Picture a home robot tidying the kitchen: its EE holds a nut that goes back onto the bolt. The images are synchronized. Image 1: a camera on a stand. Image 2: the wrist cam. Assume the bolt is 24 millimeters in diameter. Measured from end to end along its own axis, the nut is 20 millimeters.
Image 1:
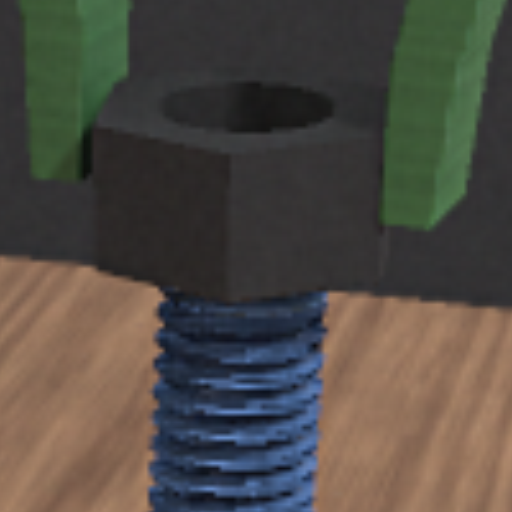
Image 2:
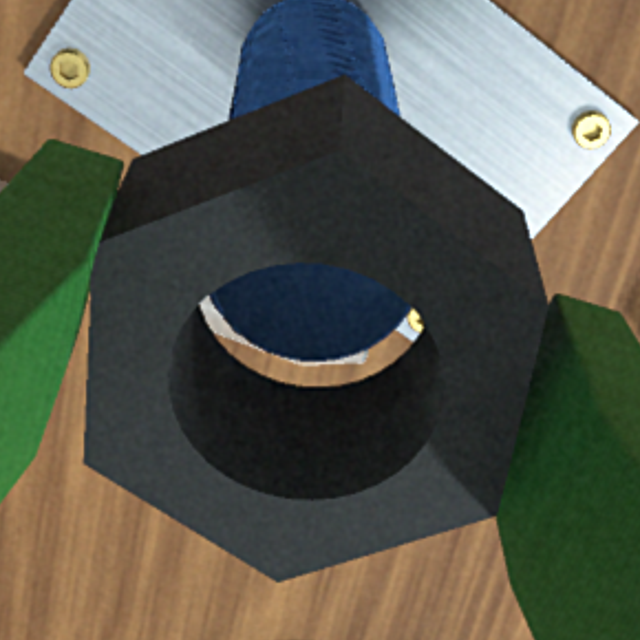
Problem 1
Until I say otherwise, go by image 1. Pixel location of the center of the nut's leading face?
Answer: [245, 252]
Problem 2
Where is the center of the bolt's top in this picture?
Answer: [243, 278]
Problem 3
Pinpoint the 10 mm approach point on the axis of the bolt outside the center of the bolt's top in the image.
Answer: [247, 207]
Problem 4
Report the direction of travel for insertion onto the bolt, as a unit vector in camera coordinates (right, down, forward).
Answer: [-0.03, 0.93, 0.36]
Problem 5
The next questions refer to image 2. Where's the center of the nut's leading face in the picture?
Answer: [314, 284]
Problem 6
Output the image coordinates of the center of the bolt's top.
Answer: [314, 268]
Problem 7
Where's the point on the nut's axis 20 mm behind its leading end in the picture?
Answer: [305, 385]
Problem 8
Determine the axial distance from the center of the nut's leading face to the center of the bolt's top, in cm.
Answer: 0.37 cm
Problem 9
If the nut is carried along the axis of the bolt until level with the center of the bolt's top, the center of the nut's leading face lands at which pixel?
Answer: [314, 269]
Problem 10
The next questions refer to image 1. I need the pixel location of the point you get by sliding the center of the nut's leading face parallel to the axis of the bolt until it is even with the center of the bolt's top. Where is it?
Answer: [243, 278]
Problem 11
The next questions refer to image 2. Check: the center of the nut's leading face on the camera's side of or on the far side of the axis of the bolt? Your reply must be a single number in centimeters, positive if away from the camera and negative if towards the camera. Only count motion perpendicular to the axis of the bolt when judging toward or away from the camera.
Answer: 0.00
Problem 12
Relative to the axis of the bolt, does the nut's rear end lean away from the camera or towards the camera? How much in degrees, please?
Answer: away, 1°
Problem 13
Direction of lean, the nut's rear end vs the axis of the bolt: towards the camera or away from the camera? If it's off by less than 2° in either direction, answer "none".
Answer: none
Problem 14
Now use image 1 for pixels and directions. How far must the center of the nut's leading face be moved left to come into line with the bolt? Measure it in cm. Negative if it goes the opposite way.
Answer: 0.00
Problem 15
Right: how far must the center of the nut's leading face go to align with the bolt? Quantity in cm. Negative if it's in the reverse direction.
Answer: 0.00
